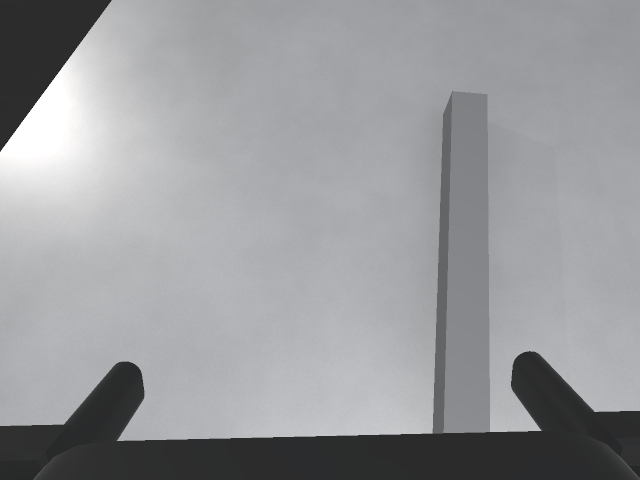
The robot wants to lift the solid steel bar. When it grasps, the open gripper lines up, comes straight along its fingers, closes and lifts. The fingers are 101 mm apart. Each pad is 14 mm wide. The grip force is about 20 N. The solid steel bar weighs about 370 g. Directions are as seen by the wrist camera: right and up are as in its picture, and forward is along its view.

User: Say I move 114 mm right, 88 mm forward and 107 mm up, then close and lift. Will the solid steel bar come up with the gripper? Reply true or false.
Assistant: false

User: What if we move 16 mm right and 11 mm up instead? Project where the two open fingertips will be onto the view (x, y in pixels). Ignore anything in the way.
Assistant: (202, 339) and (565, 329)

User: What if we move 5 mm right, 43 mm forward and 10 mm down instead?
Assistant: (204, 370) and (472, 364)

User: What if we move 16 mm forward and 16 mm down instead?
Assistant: (165, 416) and (487, 409)

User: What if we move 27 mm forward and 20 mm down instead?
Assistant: (176, 415) and (475, 408)

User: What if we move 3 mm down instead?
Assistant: (145, 391) and (509, 382)

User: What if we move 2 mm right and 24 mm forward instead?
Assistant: (179, 357) and (484, 349)

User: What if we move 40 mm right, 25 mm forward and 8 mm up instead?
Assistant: (294, 333) and (596, 326)

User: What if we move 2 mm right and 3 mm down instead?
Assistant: (154, 390) and (517, 382)
